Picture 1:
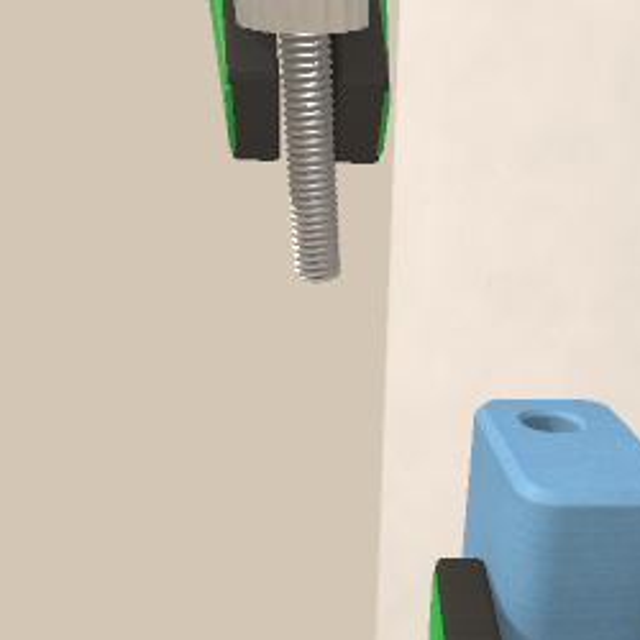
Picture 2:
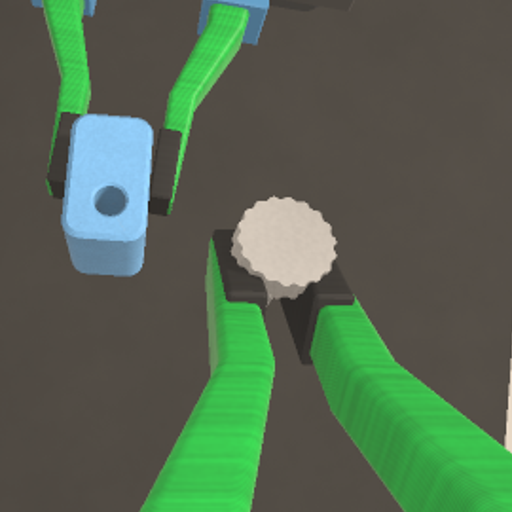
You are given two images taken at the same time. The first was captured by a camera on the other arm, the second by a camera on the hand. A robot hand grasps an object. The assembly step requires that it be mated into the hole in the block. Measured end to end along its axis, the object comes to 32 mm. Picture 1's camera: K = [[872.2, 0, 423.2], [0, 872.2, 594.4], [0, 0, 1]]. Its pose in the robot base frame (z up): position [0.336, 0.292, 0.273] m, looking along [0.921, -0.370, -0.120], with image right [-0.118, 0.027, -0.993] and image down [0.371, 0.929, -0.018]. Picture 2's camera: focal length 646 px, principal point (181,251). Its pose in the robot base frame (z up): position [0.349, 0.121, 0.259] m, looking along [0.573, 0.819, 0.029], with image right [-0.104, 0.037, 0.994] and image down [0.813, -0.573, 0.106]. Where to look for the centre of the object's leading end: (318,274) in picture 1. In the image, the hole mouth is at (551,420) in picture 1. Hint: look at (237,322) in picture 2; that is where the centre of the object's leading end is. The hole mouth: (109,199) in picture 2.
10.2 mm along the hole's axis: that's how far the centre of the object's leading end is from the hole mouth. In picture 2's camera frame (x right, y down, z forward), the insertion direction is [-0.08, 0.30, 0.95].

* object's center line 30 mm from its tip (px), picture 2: (283,246)
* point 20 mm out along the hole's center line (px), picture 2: (107,157)
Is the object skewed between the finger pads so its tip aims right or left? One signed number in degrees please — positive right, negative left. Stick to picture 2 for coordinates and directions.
-3
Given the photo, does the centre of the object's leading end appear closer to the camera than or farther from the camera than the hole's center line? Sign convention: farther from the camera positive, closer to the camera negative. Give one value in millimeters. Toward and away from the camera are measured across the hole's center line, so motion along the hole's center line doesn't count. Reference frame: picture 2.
-21.9
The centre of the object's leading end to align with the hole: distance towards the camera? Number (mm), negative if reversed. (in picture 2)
-21.9
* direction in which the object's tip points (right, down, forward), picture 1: [-0.02, 0.75, 0.66]
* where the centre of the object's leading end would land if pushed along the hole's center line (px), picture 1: (318,352)
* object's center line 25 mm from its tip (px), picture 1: (305,50)
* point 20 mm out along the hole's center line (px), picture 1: (577,234)
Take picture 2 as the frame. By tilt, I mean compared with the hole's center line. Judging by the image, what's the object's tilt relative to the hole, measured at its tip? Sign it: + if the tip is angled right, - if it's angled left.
-2°
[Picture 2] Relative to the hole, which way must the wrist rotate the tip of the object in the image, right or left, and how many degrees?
Right, 2 degrees
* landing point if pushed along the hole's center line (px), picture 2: (228,332)
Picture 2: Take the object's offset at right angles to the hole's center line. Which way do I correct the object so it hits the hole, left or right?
left
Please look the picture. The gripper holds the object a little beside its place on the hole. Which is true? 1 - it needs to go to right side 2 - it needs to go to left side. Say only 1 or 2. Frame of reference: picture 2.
2
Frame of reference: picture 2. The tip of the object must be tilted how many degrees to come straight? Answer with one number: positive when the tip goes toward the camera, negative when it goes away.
-10°
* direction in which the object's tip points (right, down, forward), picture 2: [-0.15, 0.46, 0.88]
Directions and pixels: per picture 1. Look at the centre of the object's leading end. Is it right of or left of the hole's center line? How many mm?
left, 29.5 mm
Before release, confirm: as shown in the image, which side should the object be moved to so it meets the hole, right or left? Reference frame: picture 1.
Right
